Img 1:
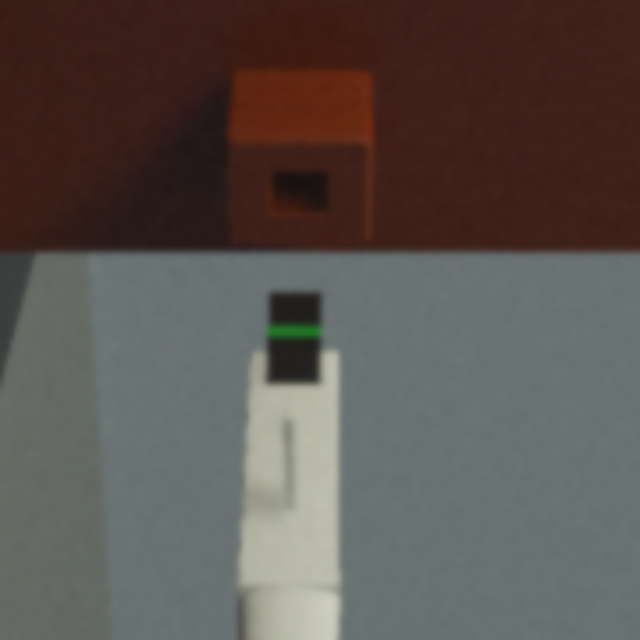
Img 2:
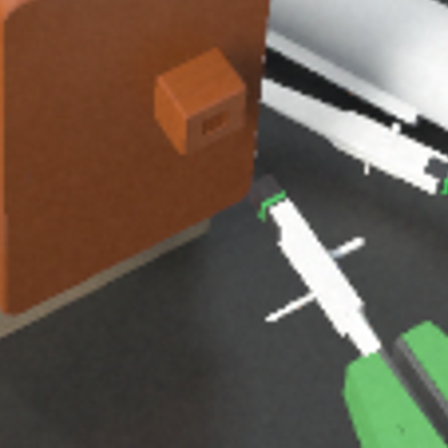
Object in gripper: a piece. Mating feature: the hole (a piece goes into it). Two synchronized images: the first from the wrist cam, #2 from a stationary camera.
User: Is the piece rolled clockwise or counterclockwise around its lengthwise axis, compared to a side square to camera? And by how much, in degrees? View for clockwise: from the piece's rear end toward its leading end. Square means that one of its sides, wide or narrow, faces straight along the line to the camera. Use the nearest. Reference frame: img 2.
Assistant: Hard to tell from this view: somewhere between 77° clockwise and 6° clockwise. I'd look again from closer, or from another side.
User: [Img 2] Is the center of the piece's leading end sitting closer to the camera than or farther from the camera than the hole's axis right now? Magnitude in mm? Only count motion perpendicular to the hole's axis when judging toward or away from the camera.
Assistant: 0 mm
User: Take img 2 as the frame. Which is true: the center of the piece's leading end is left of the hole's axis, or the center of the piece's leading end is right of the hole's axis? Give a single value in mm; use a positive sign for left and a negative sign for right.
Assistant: 0
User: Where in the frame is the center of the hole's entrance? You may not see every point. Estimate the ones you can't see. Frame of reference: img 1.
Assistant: (298, 194)
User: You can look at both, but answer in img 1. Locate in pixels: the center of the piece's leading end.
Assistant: (295, 309)
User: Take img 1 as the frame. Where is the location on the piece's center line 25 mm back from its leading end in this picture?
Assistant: (288, 618)
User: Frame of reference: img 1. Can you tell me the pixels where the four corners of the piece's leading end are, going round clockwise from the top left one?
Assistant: (269, 291), (322, 291), (322, 328), (270, 328)
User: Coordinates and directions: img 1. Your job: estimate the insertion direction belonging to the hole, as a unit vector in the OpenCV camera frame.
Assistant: [-0.01, -0.63, 0.78]
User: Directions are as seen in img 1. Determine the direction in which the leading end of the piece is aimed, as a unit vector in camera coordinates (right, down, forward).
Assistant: [-0.01, -0.63, 0.78]
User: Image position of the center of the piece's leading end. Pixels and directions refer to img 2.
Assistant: (259, 185)
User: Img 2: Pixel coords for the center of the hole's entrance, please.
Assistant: (215, 122)
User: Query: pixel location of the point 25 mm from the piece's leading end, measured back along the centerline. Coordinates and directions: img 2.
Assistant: (357, 327)
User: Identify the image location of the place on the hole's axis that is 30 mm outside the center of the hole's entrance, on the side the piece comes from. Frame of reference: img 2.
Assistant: (330, 288)
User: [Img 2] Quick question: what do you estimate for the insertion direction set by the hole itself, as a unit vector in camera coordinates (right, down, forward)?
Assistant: [-0.52, -0.64, 0.56]
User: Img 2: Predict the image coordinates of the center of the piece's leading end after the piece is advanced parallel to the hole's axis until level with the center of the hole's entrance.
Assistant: (215, 122)
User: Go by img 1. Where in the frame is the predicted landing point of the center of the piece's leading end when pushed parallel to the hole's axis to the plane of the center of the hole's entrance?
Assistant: (298, 194)
